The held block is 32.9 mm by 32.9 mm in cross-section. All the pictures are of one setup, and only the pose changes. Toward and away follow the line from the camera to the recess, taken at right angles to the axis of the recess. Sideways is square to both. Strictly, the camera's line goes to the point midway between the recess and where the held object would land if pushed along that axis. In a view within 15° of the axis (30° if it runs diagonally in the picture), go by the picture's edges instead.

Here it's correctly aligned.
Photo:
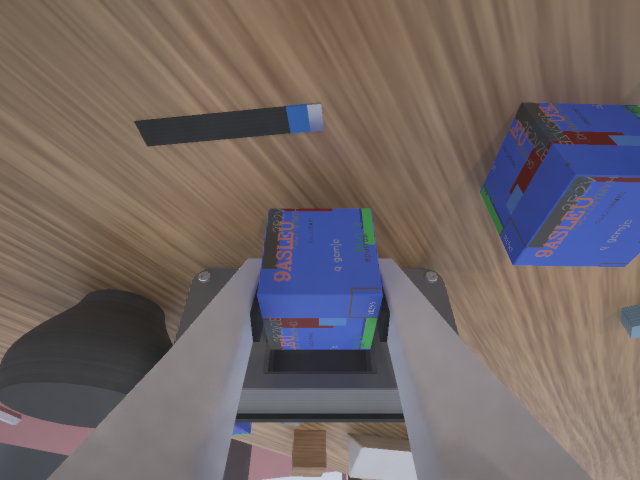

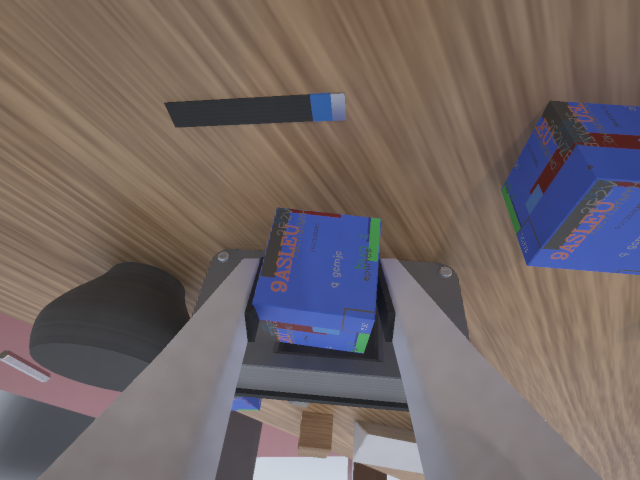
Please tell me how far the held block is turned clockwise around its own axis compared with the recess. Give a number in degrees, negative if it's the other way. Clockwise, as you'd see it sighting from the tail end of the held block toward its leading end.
3
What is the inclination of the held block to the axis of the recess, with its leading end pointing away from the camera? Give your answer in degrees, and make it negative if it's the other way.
7
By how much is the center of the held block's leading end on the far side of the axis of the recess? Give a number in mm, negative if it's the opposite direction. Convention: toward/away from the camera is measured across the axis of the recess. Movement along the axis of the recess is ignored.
-3.4
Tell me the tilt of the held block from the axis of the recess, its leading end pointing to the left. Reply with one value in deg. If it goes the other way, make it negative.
0

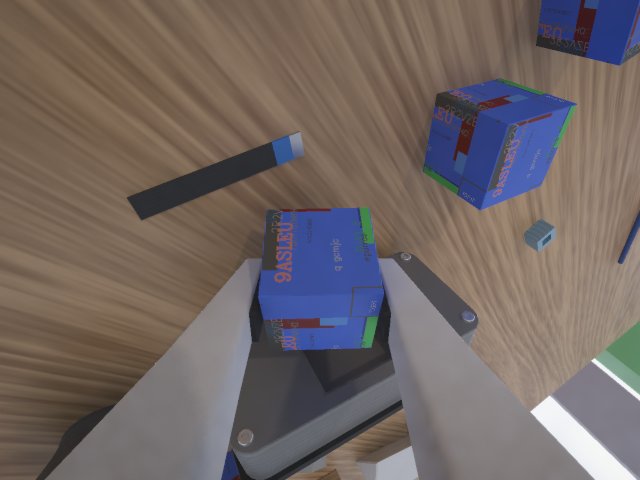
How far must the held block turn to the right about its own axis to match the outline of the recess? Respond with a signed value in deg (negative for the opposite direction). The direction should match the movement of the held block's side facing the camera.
26
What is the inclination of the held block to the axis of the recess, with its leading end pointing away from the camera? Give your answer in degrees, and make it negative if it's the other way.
7
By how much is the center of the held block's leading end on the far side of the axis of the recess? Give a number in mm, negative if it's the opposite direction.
-3.6
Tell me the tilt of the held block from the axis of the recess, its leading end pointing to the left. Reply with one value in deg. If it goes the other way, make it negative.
3

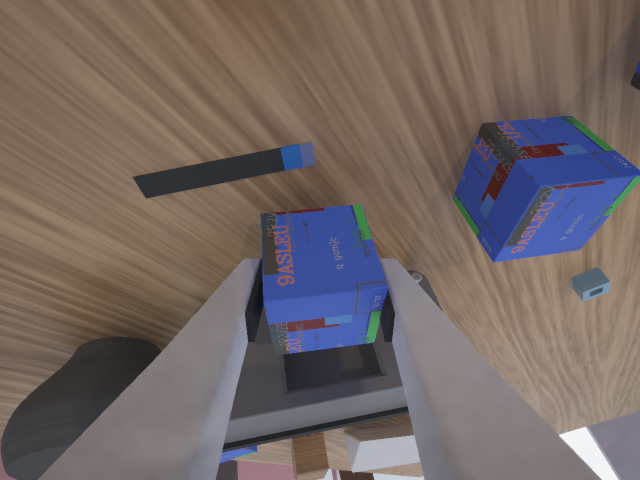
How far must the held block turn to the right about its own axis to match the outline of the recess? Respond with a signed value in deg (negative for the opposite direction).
3
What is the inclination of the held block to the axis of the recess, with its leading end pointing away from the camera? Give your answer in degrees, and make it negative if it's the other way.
0
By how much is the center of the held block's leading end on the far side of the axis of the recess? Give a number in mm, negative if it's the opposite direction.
-0.4
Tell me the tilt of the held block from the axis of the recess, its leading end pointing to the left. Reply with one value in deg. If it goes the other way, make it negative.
0

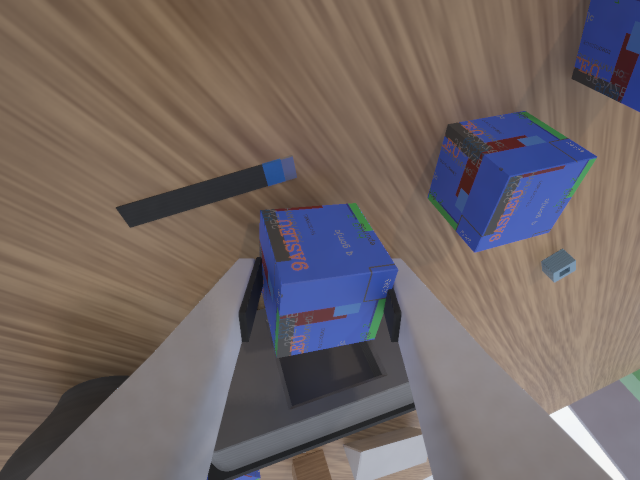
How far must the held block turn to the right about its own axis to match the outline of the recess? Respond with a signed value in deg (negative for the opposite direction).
2
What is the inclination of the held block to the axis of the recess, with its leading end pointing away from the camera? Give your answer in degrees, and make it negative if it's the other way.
-6
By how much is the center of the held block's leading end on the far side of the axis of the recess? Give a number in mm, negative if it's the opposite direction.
-1.0
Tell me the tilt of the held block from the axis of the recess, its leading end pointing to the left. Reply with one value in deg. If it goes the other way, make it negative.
8

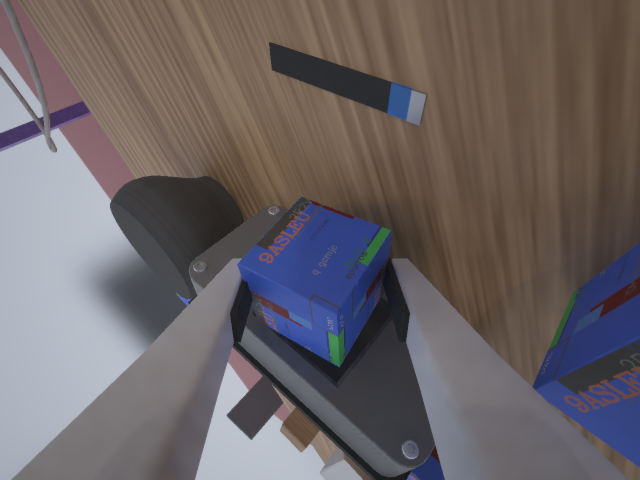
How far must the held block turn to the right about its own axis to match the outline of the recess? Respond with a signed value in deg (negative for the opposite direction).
-8
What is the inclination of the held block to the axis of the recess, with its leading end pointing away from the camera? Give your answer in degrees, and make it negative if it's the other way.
-3
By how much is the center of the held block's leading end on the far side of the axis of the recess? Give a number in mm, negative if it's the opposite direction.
-1.3
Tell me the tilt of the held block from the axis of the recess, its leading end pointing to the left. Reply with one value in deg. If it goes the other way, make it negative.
-8

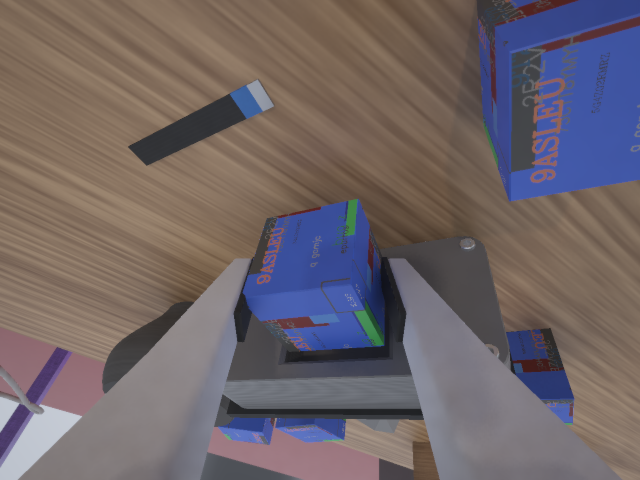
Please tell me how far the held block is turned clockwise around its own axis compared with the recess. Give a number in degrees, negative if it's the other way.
0
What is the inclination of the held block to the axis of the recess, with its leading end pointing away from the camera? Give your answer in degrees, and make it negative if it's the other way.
0
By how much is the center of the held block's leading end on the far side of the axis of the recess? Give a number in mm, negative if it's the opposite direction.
-0.7
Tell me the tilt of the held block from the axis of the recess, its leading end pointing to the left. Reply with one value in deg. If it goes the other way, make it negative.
0
